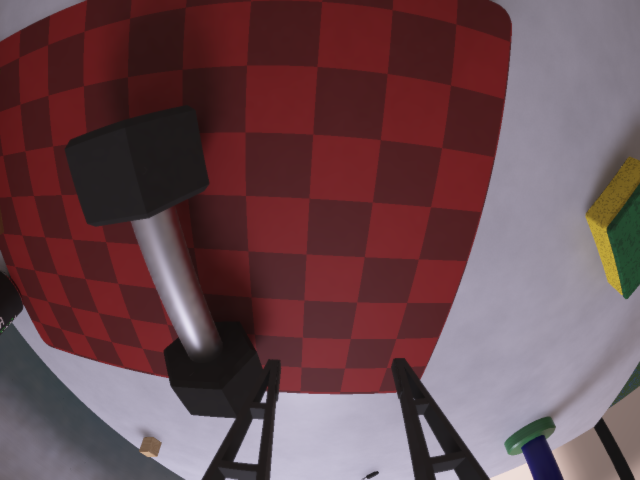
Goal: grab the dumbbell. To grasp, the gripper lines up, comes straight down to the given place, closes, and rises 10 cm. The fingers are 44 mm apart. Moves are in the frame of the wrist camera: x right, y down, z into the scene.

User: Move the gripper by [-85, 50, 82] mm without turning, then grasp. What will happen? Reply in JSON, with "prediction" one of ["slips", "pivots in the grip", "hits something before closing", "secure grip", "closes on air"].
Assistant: {"prediction": "hits something before closing"}

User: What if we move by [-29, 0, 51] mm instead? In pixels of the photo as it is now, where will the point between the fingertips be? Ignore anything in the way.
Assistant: [280, 328]

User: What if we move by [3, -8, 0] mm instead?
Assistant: [346, 345]
